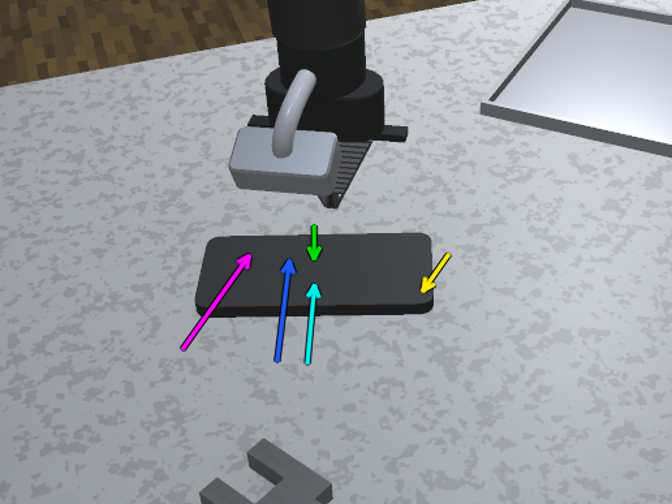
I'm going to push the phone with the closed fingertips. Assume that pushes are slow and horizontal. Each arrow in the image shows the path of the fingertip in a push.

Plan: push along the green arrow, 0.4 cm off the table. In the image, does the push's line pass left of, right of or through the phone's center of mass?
Through it

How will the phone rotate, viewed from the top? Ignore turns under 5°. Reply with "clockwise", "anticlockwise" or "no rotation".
no rotation
